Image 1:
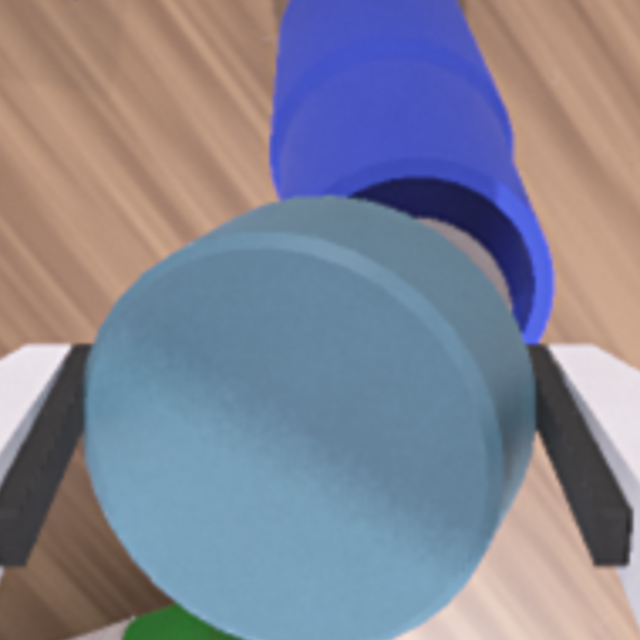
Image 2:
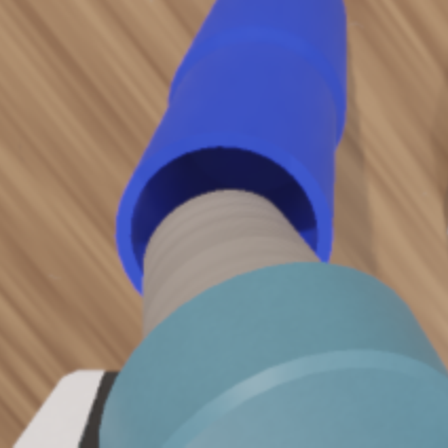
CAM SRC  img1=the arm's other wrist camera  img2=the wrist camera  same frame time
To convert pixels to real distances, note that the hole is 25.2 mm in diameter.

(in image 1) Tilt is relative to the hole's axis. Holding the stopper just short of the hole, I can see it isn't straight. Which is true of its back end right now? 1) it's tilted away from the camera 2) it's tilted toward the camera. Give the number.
2
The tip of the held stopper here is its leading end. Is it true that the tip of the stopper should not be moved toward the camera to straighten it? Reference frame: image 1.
No
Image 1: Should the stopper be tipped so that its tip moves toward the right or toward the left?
Its tip should move toward the left.
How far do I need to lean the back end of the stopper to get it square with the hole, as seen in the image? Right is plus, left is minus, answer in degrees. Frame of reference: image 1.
18°
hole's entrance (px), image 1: [415, 291]
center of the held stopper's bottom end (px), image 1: [418, 311]
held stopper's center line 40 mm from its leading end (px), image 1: [279, 454]
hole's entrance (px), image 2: [224, 234]
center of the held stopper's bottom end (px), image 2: [218, 256]
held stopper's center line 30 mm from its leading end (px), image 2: [280, 433]
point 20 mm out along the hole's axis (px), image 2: [201, 321]
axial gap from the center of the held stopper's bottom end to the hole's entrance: 5.5 mm
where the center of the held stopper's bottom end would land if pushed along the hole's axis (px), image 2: [224, 235]
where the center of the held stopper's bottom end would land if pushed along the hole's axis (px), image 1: [415, 289]
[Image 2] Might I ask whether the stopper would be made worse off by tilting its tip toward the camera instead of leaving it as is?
Yes
